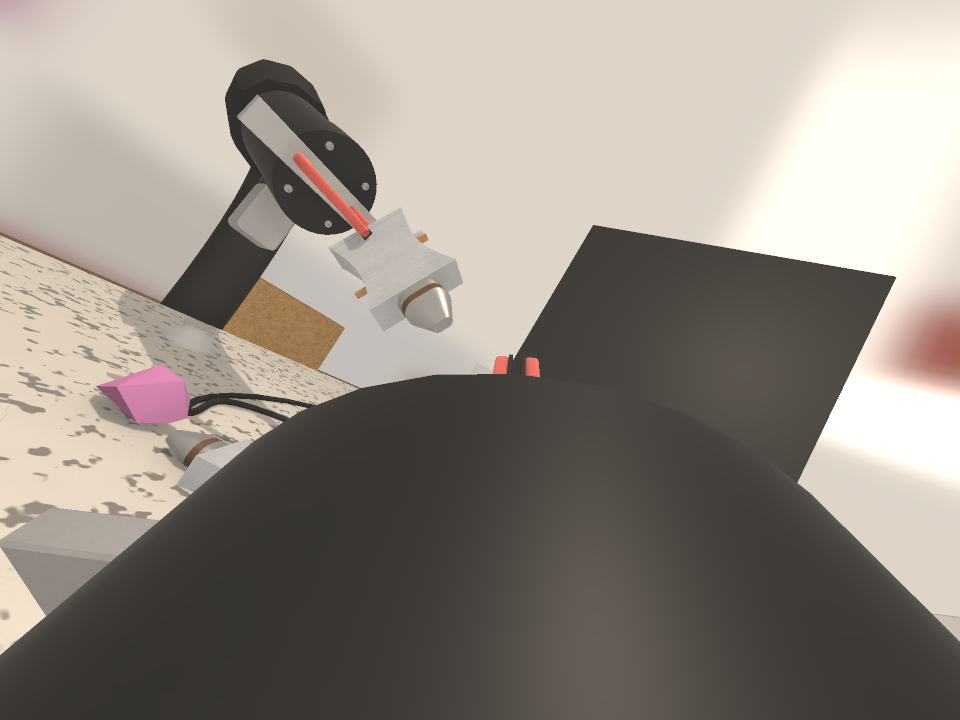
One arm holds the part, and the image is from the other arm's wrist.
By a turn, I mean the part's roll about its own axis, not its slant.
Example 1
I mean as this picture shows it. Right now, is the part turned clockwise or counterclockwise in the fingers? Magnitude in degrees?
clockwise, 17 deg

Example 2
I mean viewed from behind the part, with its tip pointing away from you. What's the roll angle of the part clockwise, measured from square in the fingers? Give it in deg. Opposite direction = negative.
-17

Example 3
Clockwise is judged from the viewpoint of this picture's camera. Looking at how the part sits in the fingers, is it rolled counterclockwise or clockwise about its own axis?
clockwise
